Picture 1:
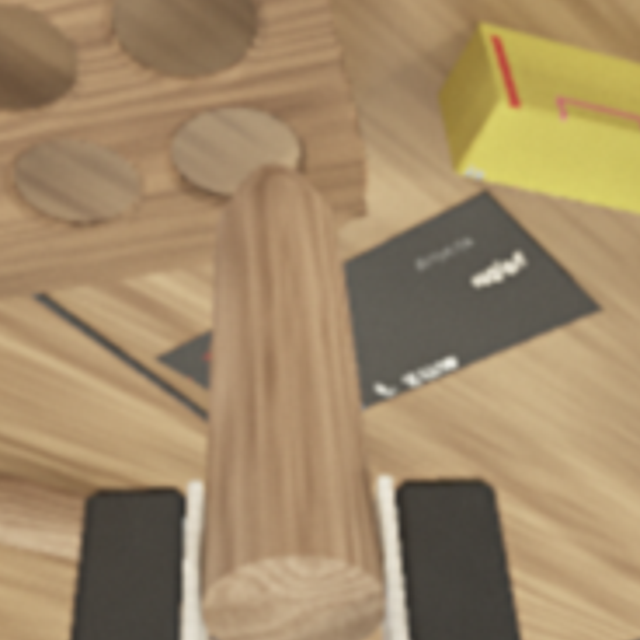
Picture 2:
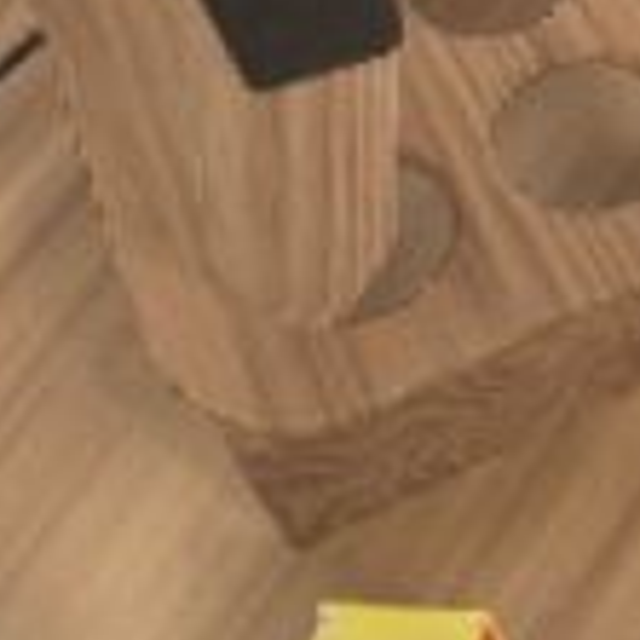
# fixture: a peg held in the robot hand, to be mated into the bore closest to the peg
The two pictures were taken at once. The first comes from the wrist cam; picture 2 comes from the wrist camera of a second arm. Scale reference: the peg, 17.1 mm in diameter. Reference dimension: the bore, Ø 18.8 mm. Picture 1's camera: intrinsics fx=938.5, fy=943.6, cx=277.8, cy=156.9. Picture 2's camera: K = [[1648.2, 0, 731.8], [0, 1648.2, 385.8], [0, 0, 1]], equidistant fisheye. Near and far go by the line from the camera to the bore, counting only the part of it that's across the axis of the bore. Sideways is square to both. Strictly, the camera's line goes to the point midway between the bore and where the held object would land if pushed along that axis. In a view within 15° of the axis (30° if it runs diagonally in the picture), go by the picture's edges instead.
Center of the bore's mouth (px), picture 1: (235,160)
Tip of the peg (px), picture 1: (274,190)
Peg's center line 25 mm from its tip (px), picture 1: (280,307)
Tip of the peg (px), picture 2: (304,285)
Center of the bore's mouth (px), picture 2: (354,229)
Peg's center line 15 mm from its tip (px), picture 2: (297,194)
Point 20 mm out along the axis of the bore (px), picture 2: (307,107)
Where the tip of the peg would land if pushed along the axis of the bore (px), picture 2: (307,291)
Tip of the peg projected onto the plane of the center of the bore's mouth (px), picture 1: (274,185)
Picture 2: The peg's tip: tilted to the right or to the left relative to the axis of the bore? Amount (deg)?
11 deg left
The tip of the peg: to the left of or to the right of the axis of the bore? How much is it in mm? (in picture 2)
6.6 mm left
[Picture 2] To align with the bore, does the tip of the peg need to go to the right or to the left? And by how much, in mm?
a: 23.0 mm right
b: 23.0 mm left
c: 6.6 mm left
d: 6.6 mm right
d
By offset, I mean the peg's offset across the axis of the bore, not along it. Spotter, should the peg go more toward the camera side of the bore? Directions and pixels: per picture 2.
No
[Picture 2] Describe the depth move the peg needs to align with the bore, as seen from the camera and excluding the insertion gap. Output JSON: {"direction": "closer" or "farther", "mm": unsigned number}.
{"direction": "farther", "mm": 4.4}
